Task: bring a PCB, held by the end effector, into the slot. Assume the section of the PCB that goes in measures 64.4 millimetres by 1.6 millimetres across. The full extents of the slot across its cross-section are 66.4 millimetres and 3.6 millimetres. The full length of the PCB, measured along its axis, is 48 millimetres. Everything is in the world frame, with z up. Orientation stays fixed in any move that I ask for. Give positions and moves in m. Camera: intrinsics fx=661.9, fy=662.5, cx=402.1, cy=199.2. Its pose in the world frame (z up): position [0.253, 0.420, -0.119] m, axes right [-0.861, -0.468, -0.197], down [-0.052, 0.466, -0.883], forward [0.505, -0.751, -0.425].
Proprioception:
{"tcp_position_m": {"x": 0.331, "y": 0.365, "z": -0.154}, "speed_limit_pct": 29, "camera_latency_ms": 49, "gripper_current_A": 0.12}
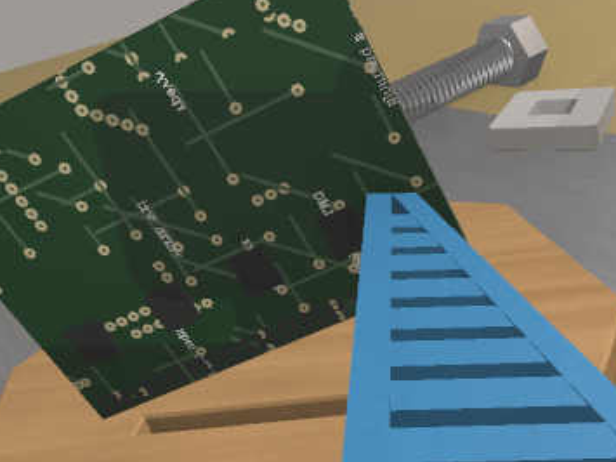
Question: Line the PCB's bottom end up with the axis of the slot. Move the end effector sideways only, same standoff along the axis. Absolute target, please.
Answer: {"x": 0.327, "y": 0.363, "z": -0.154}
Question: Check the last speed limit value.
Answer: 29%
